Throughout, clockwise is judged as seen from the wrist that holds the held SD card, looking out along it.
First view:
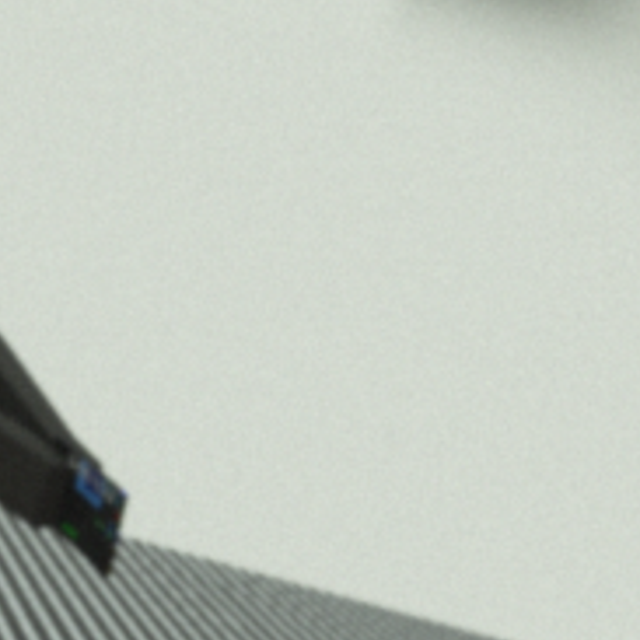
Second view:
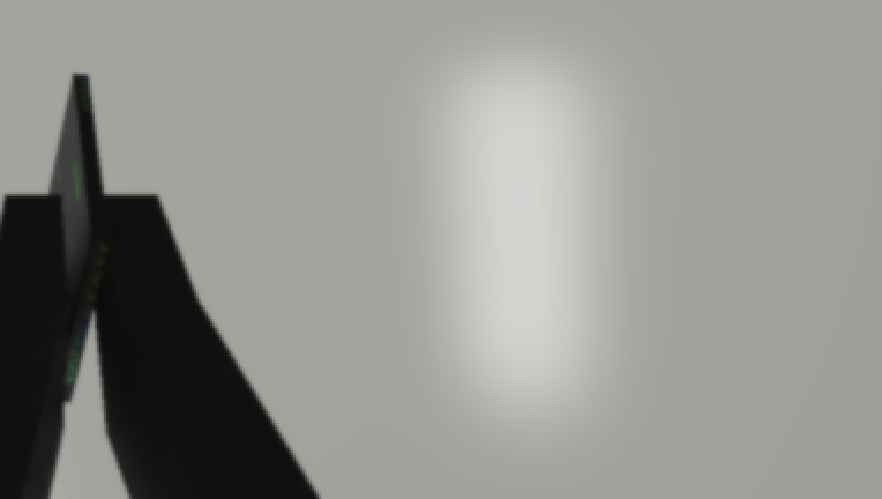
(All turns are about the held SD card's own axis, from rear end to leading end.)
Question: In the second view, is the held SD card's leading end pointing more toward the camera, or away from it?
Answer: Away

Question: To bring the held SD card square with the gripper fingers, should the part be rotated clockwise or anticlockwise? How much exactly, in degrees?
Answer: Anticlockwise, 8°

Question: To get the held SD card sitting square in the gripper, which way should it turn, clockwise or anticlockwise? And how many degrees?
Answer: Anticlockwise, 8°
